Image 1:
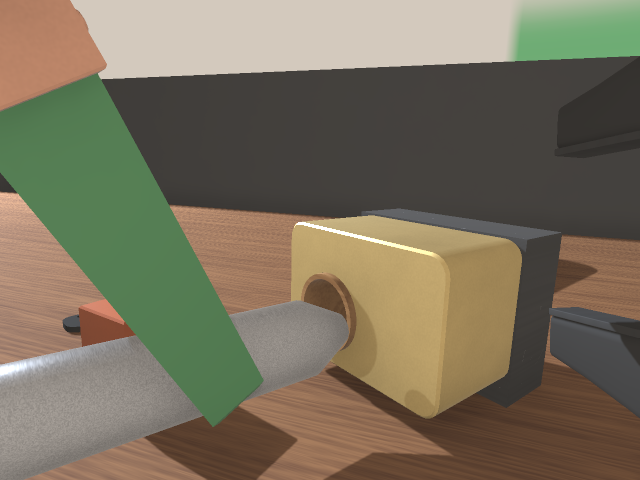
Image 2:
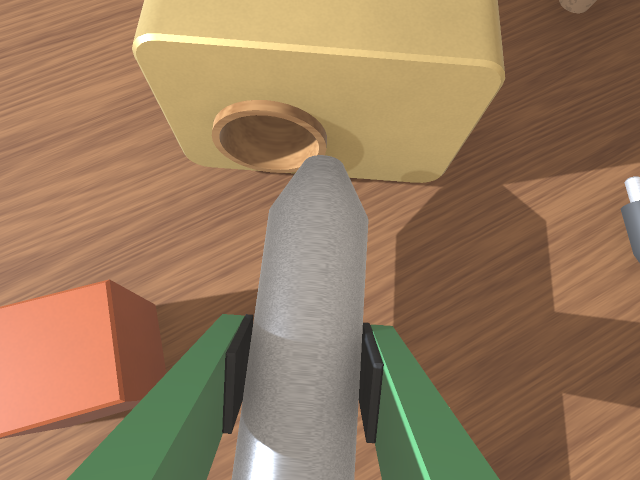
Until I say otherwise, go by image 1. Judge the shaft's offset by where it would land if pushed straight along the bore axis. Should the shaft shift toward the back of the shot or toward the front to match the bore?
Toward the back

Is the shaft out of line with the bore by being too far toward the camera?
Yes

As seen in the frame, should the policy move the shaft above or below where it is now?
Above

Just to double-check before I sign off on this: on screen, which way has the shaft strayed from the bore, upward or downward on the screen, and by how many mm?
Downward, 7.5 mm
